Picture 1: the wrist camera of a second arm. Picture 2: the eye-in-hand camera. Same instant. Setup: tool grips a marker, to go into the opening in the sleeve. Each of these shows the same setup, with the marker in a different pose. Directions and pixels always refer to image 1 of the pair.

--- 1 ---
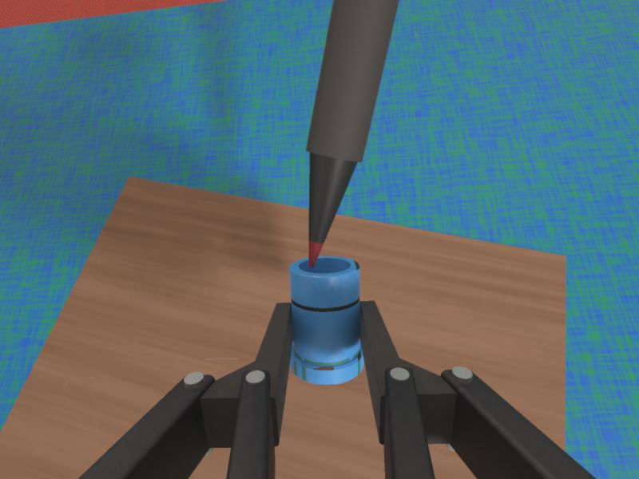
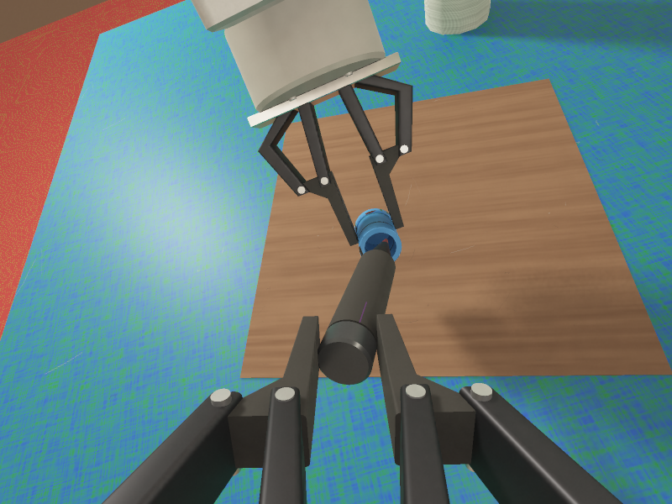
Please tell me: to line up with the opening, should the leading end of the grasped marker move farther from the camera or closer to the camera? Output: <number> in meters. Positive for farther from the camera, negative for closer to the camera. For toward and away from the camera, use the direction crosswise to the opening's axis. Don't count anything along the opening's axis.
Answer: 0.004

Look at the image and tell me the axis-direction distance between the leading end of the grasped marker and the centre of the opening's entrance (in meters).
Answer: 0.001

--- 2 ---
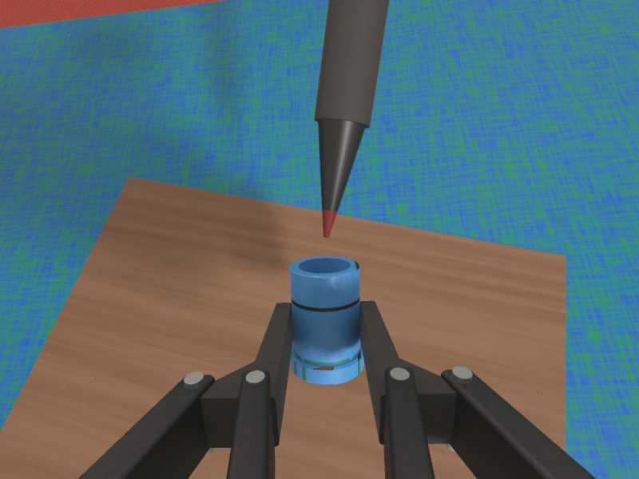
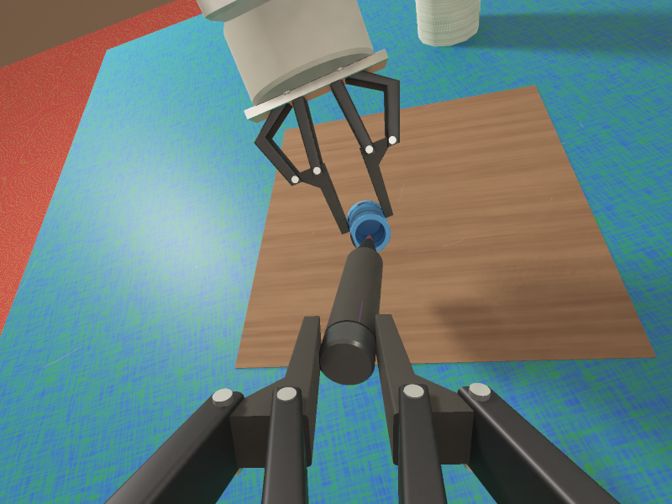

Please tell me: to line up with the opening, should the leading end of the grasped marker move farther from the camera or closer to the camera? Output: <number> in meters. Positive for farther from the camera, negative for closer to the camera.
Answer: 0.002

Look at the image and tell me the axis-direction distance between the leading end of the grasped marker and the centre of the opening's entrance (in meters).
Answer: 0.011
